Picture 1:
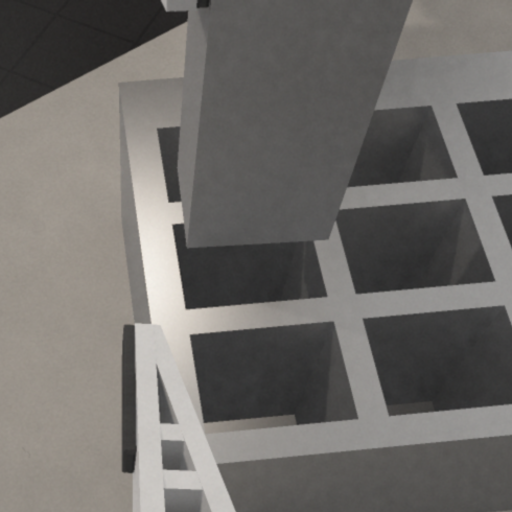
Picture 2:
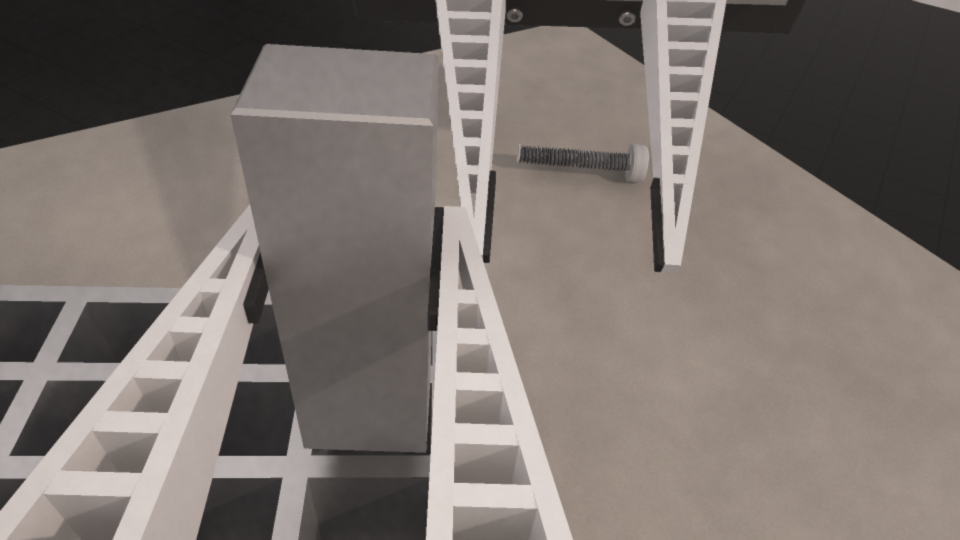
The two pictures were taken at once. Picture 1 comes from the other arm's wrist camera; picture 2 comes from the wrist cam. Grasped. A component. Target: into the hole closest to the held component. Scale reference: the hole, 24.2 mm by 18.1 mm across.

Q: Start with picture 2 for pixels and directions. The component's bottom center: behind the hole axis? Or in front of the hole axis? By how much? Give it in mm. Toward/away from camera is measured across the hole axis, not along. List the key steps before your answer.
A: Picture 2: bottom at (370, 414), hole at (374, 417)
Picture 1: bottom at (250, 205), hole at (247, 259)
Let g be the gap along the axis, d the offset away from picture 2's camera, and s the offset to the right in picture 2
s ≈ -0.8 mm
In picture 2 it looks 0.7 mm out along the axis: 0.55 g + 0.84 d = 0.7
In picture 1 it looks 8.8 mm out along the axis: 0.6 g - 0.71 d - 0.37 s = 8.8
Solving: g = 8.5 mm, d = -4.8 mm
So: 4.8 mm in front

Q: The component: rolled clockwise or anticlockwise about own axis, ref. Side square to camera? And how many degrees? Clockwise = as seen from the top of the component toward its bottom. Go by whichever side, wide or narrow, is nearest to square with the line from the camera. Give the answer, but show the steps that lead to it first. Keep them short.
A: Across its bottom, its midline runs from (314, 412) to (425, 416)
Square to the camera, that would run from (314, 420) to (425, 407)
So it's rolled about 10° clockwise
So: 10 deg clockwise

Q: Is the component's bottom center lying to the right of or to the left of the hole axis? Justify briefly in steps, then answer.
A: Bottom at (370, 414), hole at (374, 417)
Gap along the axis ≈ 8.5 mm
Pushed straight in, it lands at (372, 437)
Its miss has a component of 4.0 px to the left
Scale that way ≈ 4.84 px/mm
Offset = 4.0 / 4.84 = 0.8 mm
So: left

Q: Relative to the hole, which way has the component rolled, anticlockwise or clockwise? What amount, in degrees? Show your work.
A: Across its bottom, its midline runs from (314, 412) to (425, 416)
Matched to the hole, that would run from (314, 414) to (425, 414)
So it's rolled about 2° clockwise
So: 2 deg clockwise

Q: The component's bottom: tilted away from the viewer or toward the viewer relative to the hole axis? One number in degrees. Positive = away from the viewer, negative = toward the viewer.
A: 0
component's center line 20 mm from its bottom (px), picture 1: (268, 113)
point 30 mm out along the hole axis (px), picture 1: (275, 131)
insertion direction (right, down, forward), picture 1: [0.01, 0.44, 0.90]
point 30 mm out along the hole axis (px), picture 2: (367, 324)
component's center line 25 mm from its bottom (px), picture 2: (363, 332)
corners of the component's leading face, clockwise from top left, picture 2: (321, 380), (427, 384), (423, 451), (307, 447)
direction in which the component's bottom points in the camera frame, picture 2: [-0.07, 0.71, 0.70]
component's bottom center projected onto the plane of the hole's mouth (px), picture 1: (244, 237)

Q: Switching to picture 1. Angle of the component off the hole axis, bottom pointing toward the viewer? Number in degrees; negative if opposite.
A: 0

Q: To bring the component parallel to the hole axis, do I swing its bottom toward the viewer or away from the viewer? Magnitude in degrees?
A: 0 deg
